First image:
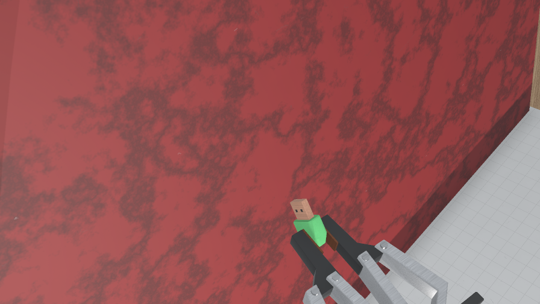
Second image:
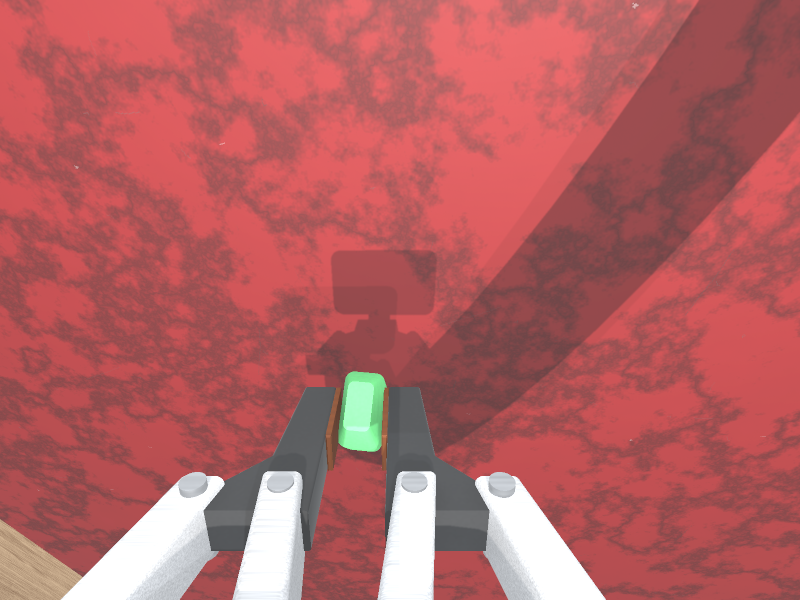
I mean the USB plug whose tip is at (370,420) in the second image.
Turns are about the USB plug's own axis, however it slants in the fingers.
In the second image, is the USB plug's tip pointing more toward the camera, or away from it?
away
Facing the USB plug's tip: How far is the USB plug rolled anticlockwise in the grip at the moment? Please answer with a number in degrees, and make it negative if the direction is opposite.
5.4
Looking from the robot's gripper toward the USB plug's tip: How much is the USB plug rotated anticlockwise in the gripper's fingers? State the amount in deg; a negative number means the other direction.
-5.4
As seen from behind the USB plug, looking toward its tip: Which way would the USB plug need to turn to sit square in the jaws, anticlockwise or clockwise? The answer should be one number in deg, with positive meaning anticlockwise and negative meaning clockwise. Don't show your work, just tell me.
5.4
